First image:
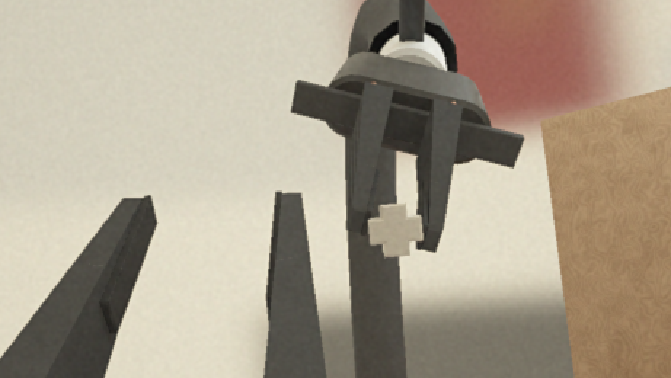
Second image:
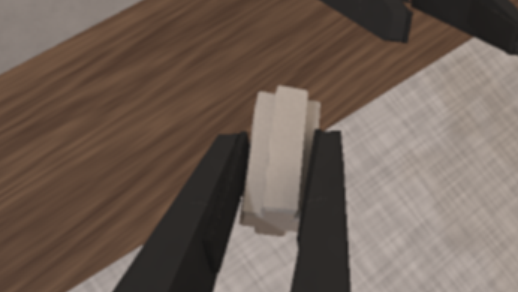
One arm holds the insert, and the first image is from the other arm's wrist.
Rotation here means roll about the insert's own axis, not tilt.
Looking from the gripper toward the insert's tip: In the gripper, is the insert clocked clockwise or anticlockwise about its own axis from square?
clockwise
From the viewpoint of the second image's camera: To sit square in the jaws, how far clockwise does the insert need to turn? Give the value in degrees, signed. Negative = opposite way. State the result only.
-19
